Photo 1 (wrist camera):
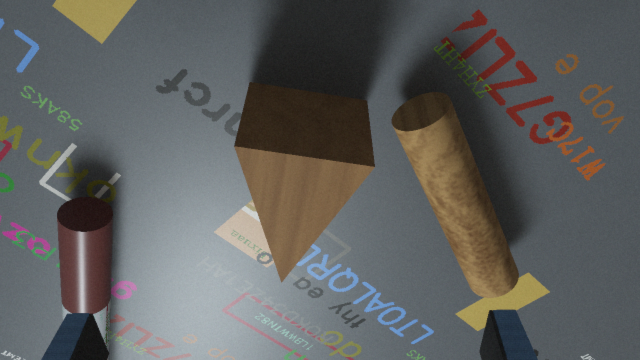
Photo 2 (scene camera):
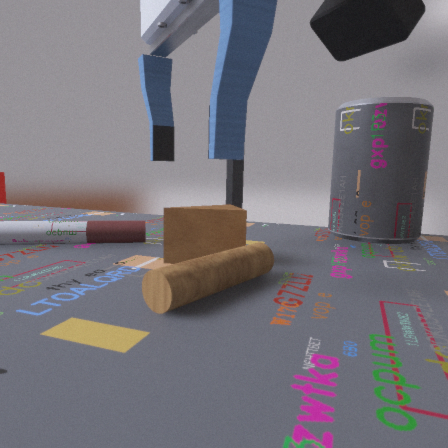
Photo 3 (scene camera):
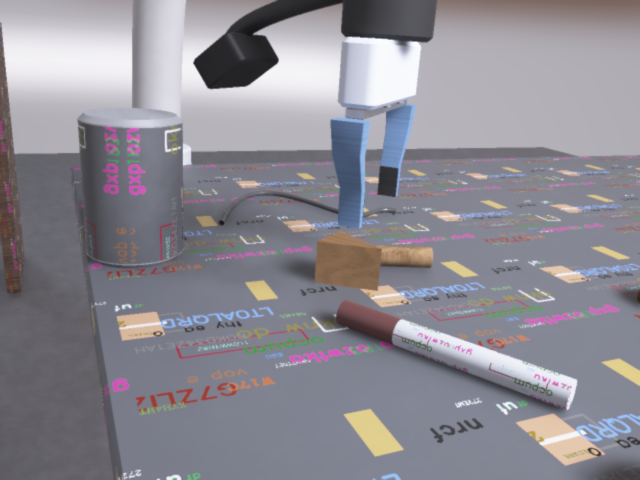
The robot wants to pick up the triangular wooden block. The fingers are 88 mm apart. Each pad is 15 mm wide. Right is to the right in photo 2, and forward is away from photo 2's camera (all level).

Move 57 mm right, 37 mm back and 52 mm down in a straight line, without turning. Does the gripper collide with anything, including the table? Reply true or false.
true
